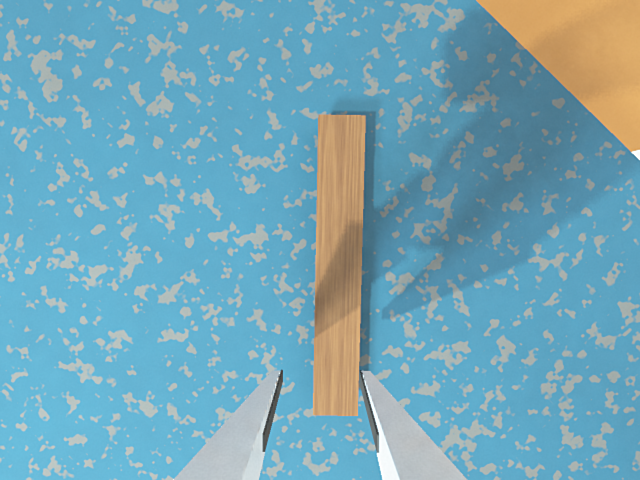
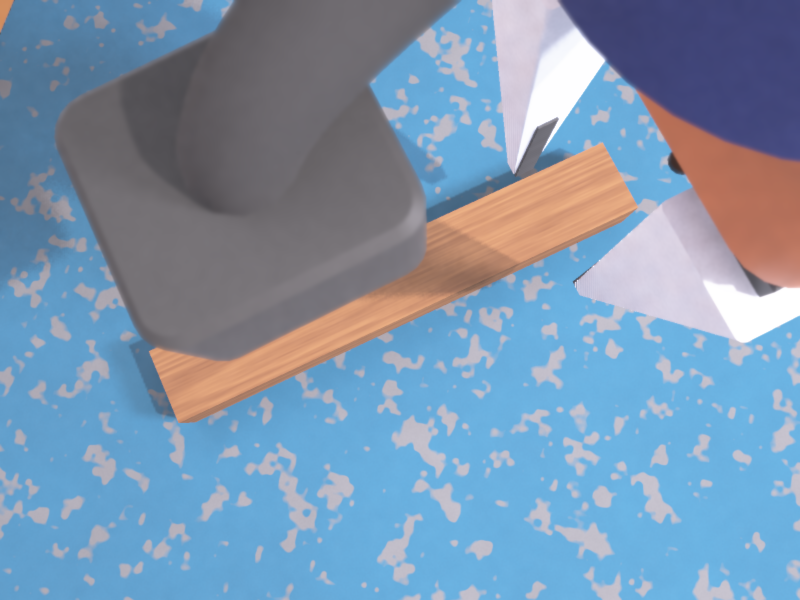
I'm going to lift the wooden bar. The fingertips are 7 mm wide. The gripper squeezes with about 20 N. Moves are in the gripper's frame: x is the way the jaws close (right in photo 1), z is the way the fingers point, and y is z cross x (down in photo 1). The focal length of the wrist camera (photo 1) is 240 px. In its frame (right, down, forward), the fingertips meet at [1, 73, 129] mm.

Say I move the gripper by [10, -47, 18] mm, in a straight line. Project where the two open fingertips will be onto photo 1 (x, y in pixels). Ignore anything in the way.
[304, 281] and [372, 281]

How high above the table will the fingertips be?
24 mm

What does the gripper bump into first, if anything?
Nothing

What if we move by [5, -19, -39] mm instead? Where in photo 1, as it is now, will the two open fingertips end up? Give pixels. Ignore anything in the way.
[280, 389] and [390, 389]

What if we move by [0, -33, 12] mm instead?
[285, 307] and [356, 307]
